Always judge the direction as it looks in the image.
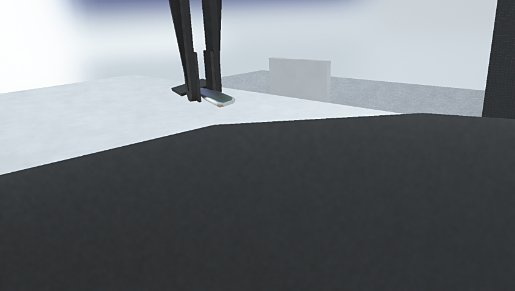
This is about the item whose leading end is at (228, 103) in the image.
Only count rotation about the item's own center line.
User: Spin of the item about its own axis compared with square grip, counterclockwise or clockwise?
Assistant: counterclockwise
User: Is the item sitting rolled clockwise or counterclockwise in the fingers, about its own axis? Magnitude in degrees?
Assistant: 11 degrees counterclockwise
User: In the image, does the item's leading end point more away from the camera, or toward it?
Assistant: toward
